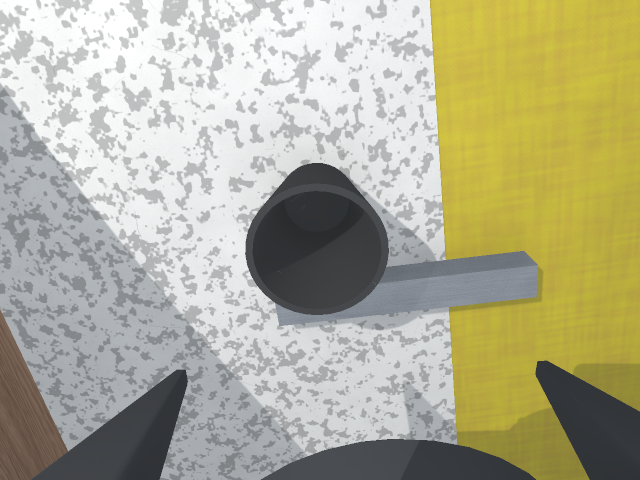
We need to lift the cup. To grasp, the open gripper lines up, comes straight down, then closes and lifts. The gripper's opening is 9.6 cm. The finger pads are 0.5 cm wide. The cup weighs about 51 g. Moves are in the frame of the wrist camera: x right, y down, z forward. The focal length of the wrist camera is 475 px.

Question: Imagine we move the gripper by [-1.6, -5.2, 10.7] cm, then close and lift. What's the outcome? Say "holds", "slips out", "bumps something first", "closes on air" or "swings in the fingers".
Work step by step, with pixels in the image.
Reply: Open fingertips: [214, 210] and [406, 205]
Their height above the table: 6.2 cm
Way in: clear.
The fingers overlap it by 2.1 cm from their tips.
Width at the pads: 6.2 cm
Once gripped, the pads press on it about 20° from head-on.
Weight: about 51 g
Center of mass: [317, 221], 1.6 cm horizontally from the middle of where it's gripped
The pads can hold that.
Answer: holds
